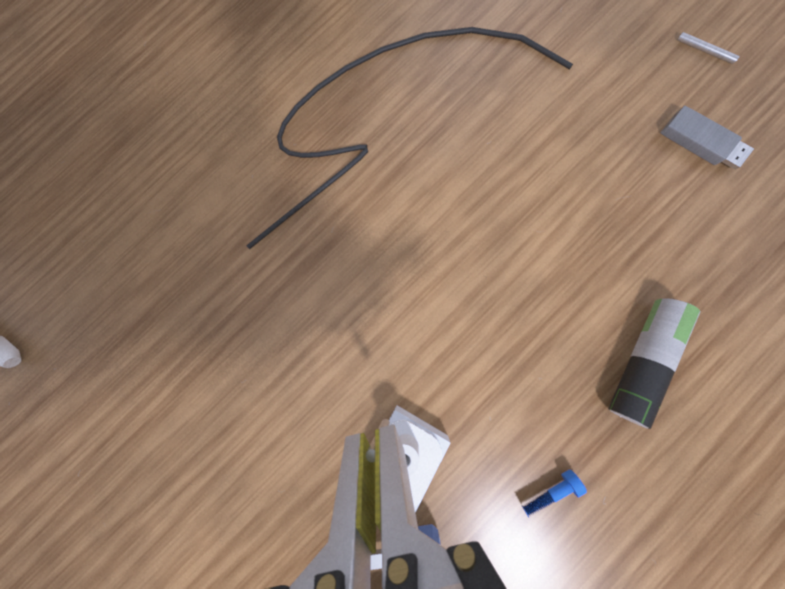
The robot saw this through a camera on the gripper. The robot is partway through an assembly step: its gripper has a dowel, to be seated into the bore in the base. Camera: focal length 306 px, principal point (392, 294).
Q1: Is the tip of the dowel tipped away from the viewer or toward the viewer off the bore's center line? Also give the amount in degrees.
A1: toward, 3 degrees
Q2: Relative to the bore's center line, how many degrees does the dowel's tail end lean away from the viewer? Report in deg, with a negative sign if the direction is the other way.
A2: 3
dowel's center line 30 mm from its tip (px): (374, 449)
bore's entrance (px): (404, 460)
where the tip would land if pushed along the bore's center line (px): (386, 420)
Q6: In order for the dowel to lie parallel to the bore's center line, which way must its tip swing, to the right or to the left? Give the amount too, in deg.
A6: left, 1 degree
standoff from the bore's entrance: 4.9 mm
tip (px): (385, 423)
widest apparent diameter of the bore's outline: 13 px
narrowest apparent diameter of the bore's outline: 12 px
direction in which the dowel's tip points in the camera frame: [0.11, 0.11, 0.99]
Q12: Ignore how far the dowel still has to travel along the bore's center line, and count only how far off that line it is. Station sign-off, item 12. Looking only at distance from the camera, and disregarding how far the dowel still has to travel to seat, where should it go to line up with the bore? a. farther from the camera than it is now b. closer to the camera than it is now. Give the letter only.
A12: a
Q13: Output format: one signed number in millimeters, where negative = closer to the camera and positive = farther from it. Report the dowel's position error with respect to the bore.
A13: -14.6
